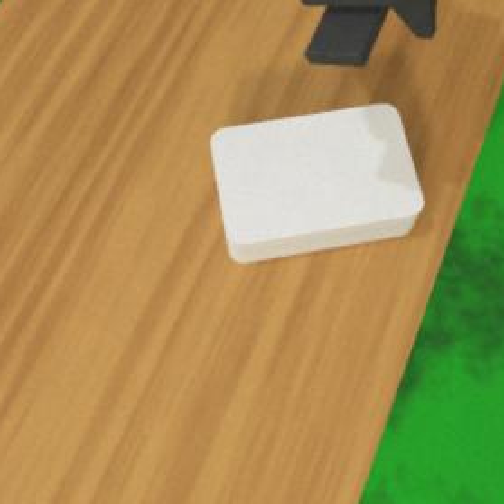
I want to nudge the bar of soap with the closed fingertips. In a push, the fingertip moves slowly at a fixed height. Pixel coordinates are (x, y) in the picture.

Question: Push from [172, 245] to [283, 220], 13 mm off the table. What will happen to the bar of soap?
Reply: It slides, and turns counterclockwise by about 10° (seen from above).
